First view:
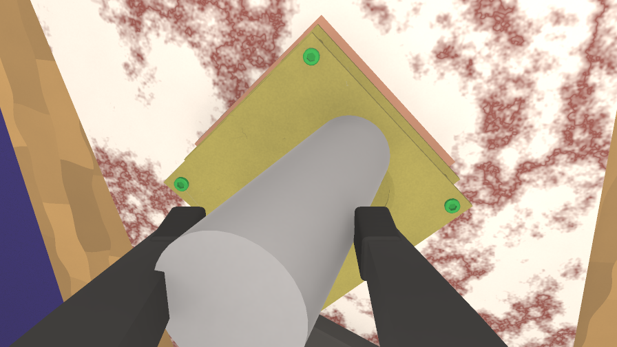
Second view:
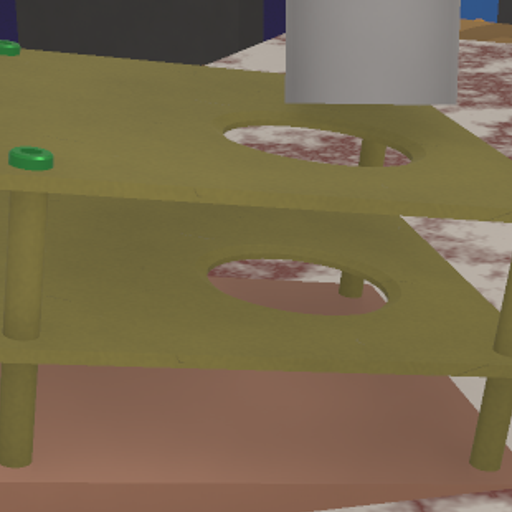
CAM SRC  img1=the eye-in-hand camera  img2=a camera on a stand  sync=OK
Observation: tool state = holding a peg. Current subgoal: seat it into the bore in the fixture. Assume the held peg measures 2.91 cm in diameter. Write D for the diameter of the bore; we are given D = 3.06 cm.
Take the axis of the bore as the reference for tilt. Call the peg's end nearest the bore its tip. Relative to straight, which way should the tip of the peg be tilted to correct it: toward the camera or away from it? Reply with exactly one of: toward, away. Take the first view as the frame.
toward
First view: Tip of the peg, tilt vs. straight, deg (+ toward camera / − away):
-6°
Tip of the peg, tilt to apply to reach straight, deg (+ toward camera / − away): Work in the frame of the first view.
6°
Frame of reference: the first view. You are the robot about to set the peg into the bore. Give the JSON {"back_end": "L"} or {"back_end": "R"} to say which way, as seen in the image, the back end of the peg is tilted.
{"back_end": "L"}
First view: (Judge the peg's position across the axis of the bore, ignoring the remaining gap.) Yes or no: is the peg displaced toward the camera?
Yes
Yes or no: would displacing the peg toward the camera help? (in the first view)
No
